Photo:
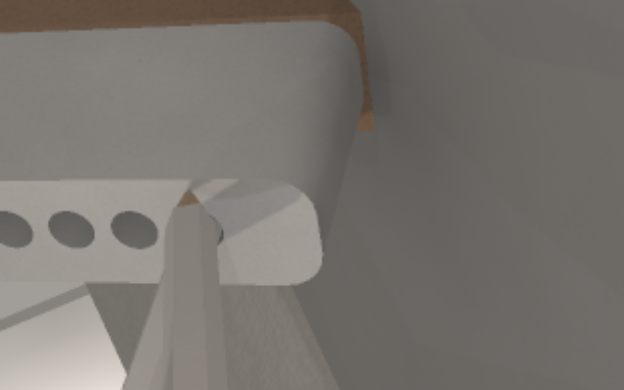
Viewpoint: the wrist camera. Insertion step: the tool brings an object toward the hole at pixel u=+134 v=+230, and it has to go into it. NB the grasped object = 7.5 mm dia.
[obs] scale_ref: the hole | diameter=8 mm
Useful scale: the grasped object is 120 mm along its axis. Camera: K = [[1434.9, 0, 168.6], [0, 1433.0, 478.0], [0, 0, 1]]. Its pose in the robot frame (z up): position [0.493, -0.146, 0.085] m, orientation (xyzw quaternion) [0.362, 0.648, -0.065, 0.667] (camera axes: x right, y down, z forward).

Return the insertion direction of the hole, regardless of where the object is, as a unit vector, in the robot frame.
[0.10, -0.81, -0.58]

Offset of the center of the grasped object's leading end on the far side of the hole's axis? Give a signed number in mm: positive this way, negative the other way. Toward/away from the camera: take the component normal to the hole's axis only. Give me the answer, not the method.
-12.4

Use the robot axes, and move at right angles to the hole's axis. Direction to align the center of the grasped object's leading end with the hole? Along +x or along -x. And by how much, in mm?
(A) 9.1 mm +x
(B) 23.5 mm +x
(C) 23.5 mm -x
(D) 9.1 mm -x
A

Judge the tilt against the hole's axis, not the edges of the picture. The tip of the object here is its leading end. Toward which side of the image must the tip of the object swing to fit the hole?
Right

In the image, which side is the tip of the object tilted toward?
Left

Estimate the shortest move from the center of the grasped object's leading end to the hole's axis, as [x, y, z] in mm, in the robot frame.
[9.1, -5.3, 8.9]

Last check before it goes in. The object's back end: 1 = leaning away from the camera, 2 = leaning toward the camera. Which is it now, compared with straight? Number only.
2

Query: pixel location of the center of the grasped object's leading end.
(188, 190)

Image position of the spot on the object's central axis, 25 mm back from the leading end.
(190, 245)

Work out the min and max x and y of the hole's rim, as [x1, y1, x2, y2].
[111, 211, 158, 248]

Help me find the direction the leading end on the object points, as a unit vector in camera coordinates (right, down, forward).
[0.00, -0.49, 0.87]

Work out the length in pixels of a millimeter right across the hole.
6.1

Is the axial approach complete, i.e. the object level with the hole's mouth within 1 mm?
Yes

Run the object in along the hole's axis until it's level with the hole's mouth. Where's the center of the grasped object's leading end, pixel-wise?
(189, 189)
